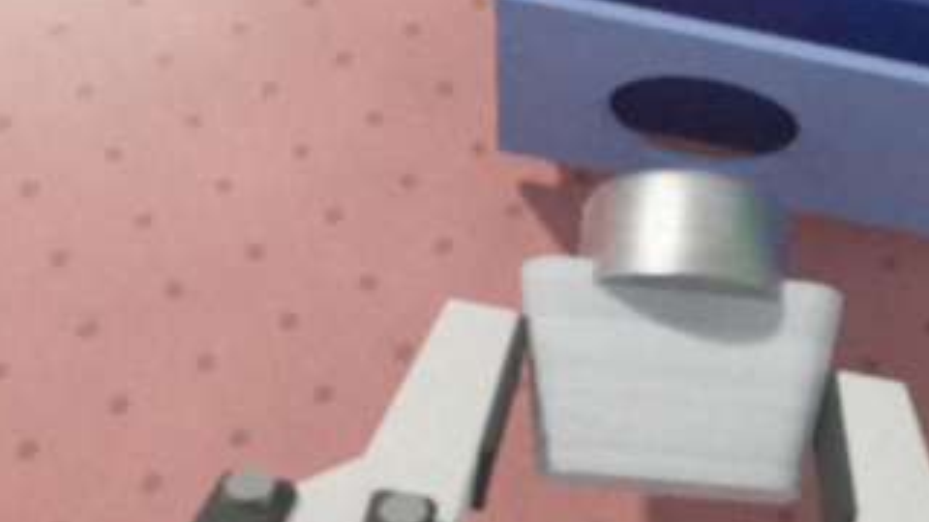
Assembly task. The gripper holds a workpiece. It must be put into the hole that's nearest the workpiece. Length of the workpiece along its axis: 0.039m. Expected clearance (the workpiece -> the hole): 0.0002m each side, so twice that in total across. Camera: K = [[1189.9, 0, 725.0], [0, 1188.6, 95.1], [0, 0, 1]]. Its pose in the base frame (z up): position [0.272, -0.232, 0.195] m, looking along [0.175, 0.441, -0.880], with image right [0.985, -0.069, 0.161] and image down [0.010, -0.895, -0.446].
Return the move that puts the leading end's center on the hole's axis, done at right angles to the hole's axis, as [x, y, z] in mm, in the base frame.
[0.2, 0.0, -4.4]
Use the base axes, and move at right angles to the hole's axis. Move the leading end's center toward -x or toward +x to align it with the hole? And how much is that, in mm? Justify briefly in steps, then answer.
Move to the right ≈ -0.1 mm, along [0.98, -0.21, 0.07]
Move further from the camera ≈ 4.4 mm, along [0.07, -0.02, -1.00]
x: -0.1 × 0.98 + 4.4 × 0.07 = 0.2 mm
Final answer: +x, 0.2 mm
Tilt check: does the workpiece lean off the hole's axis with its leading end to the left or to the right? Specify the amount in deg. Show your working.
Leading end at (688, 209)
30 mm back along its center line: (673, 417)
If it were straight, that would be at (654, 415)
The difference has a component of 19.0 px to the right
At about 7.48 px/mm, that's 19.0 / 7.48 = 2.5 mm
Its tail end leans asin(2.5 / 30) = 5° that way, so its leading end points to the left
Final answer: Left, 5 degrees
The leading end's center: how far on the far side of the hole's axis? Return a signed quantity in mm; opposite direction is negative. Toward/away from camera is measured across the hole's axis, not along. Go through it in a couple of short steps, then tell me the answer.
Leading end at (688, 209), hole at (702, 127)
Gap along the axis ≈ 15.6 mm
Pushed straight in, it lands at (704, 115)
Its miss has a component of 12.8 px nearer to the camera
Scale that way ≈ 2.91 px/mm
Offset = 12.8 / 2.91 = 4.4 mm
Final answer: -4.4
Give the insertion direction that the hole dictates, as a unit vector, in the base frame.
[0.21, 0.98, 0.00]
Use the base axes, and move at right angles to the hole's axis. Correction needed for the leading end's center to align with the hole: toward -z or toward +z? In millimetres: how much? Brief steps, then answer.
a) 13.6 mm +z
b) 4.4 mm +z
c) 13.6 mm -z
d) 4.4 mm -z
Move to the right ≈ -0.1 mm, along [0.98, -0.21, 0.07]
Move further from the camera ≈ 4.4 mm, along [0.07, -0.02, -1.00]
z: -0.1 × 0.07 + 4.4 × -1.0 = -4.4 mm
Final answer: d
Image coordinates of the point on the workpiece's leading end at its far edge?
(683, 244)
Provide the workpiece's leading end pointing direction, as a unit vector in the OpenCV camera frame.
[0.06, -0.88, 0.46]
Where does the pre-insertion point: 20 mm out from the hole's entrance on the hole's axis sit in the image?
(681, 248)
